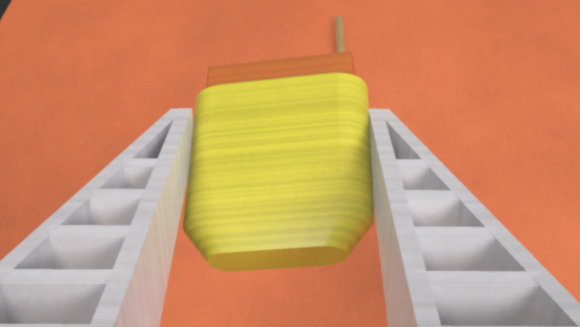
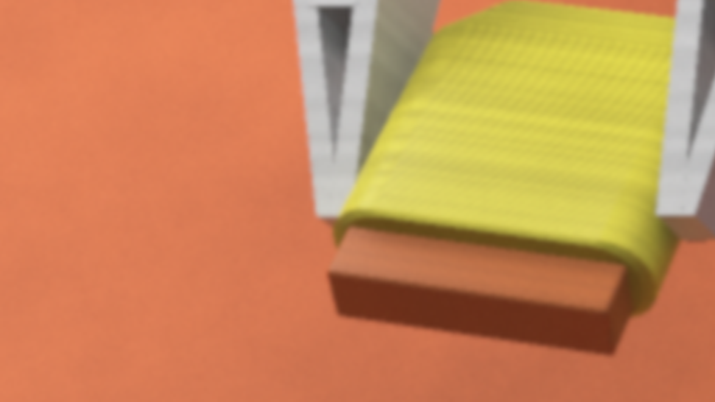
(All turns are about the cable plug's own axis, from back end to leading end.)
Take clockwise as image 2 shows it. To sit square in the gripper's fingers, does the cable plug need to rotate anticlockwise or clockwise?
Anticlockwise

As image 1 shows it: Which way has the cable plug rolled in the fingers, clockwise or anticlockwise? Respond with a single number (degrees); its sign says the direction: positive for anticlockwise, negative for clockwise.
10

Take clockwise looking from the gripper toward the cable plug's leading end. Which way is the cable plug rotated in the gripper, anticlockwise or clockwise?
Anticlockwise
